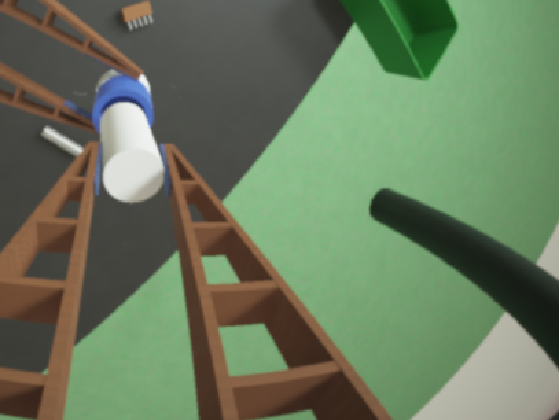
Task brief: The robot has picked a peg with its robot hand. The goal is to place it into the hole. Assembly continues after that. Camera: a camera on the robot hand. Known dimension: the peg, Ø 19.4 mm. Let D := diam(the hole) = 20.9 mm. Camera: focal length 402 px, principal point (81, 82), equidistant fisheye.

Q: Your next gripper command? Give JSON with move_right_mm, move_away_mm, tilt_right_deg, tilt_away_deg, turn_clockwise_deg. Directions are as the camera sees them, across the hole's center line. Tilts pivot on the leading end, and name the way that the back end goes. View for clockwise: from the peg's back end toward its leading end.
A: {"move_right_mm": -0.1, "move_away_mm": 2.0, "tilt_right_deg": -4, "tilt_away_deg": 7, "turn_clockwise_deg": 0}
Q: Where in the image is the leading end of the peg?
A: (123, 124)
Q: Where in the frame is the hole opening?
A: (122, 117)
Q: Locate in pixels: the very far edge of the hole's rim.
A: (123, 137)
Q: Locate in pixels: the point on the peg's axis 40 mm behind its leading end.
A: (132, 167)
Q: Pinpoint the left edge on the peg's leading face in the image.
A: (100, 125)
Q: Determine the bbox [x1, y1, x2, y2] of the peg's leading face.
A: [100, 102, 145, 145]
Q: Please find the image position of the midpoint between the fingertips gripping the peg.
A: (130, 149)
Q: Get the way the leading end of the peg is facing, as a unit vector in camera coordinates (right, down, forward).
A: [0.02, -0.26, 0.97]
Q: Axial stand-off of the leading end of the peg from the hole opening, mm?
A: 10.8 mm
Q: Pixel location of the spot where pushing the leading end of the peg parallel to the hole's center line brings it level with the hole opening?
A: (123, 113)
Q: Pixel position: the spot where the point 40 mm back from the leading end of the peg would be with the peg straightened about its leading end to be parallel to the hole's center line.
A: (123, 179)
